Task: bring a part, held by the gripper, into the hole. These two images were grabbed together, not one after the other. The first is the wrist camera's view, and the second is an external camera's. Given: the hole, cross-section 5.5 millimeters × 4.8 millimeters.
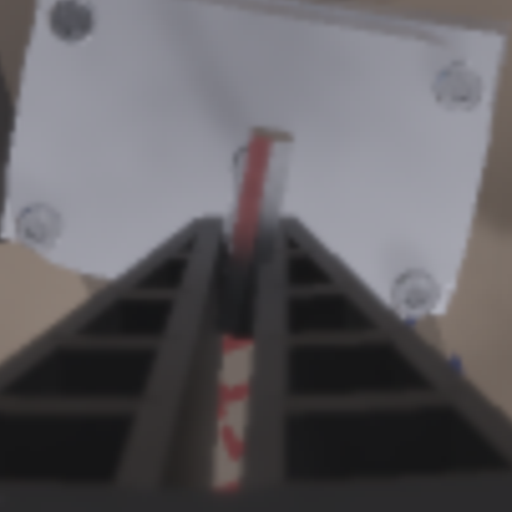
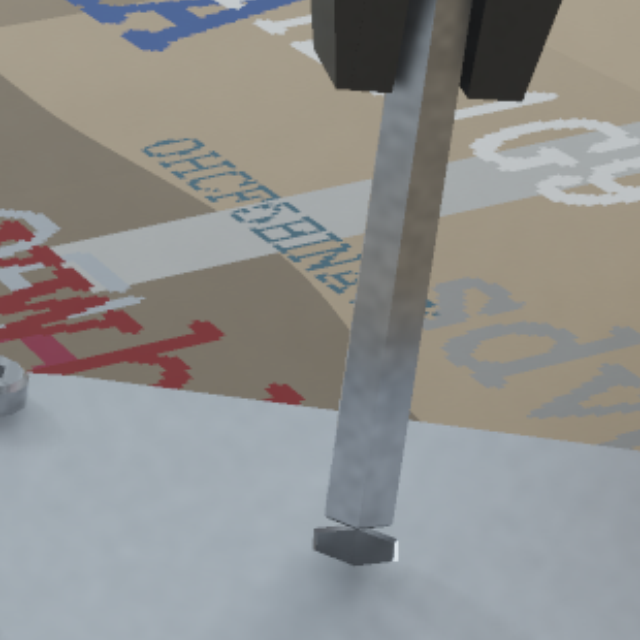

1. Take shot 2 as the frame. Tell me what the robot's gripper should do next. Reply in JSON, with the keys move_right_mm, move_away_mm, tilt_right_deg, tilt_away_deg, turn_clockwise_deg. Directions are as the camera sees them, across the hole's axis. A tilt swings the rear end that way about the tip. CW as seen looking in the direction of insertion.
{"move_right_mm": 0.1, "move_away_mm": 0.0, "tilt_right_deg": 0, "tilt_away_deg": 0, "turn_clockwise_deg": 0}

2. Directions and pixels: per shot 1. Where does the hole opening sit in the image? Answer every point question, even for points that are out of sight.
(251, 162)

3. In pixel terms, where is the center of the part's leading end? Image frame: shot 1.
(251, 167)

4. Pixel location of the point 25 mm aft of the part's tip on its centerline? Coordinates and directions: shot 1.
(246, 224)

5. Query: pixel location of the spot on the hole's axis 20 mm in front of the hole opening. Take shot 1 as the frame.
(247, 207)

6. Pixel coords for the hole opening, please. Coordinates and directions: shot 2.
(355, 544)

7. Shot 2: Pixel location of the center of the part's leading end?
(358, 515)

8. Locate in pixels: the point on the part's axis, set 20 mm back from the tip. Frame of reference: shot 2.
(403, 209)

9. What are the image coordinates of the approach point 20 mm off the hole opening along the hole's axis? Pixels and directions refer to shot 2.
(400, 239)

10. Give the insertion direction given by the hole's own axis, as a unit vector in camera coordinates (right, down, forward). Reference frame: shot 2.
[-0.13, 0.94, 0.31]

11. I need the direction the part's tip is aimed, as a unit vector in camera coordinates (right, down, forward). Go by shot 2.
[-0.14, 0.94, 0.32]

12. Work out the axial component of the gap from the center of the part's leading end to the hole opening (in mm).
1.9 mm

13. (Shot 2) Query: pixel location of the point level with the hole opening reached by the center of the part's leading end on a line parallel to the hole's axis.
(354, 544)

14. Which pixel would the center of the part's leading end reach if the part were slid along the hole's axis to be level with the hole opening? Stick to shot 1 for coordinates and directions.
(251, 163)

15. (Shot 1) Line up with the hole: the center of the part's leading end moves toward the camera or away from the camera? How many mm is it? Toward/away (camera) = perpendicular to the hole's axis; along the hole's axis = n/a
0.0 mm
